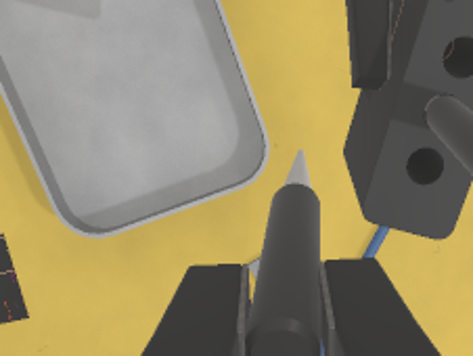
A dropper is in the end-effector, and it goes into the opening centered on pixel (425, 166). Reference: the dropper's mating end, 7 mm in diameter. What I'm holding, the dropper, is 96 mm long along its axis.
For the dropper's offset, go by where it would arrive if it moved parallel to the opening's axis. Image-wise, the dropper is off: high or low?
High
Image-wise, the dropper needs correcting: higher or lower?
Lower
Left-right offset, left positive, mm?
31.1 mm
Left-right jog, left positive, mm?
-31.1 mm
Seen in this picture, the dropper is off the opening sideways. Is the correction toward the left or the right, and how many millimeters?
Toward the right, 31.1 mm
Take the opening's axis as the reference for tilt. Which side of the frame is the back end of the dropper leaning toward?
Left
